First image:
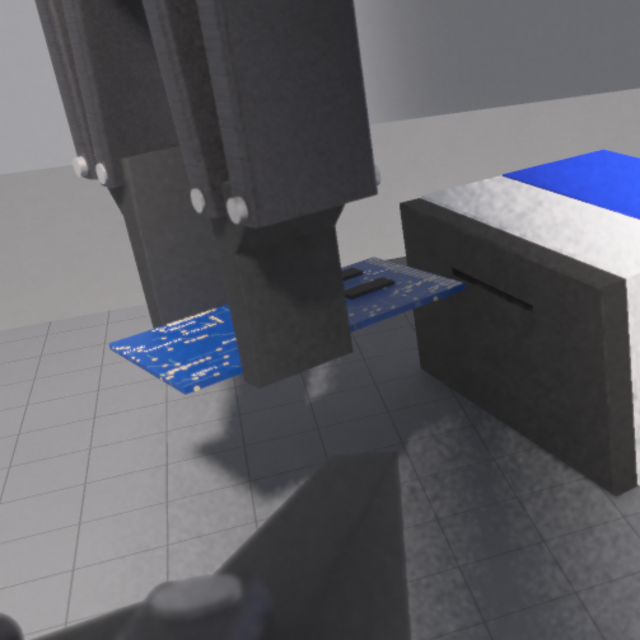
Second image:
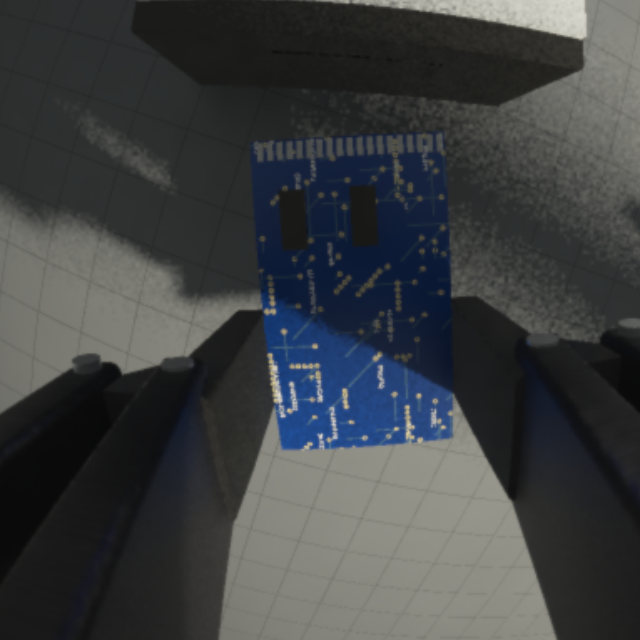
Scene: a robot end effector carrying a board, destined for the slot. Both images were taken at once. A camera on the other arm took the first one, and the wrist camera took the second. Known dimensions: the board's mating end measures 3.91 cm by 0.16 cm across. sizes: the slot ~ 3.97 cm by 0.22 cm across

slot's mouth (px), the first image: (490, 289)
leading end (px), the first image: (417, 272)
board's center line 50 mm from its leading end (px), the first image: (228, 338)
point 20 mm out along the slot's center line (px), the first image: (423, 310)
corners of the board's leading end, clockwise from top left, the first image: (374, 256), (464, 282), (465, 288), (375, 262)
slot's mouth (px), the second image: (358, 57)
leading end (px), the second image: (347, 136)
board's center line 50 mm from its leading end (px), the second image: (361, 374)
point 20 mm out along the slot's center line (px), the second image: (352, 144)
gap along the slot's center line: 19.4 mm
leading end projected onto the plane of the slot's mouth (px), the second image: (353, 43)
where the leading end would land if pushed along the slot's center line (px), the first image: (483, 252)
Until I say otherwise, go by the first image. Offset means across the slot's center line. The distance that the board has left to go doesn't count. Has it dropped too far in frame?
No
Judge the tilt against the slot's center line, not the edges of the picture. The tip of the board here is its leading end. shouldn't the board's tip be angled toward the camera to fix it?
yes
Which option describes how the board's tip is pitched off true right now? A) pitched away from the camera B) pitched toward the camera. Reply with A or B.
A
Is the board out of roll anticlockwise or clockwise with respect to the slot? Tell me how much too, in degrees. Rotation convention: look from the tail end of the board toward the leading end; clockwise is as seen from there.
anticlockwise, 3°
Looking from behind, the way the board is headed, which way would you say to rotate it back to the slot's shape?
Clockwise.
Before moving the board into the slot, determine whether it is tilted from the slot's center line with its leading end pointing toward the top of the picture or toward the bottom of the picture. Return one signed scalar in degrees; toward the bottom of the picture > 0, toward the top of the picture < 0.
-3
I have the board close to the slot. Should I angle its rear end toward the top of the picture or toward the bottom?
Top
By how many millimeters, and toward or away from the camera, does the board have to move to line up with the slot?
2.4 mm away from the camera.
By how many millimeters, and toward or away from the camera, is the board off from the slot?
2.4 mm toward the camera.
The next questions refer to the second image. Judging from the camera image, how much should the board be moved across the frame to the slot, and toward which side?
1.2 mm toward the right
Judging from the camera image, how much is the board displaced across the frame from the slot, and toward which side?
1.2 mm toward the left
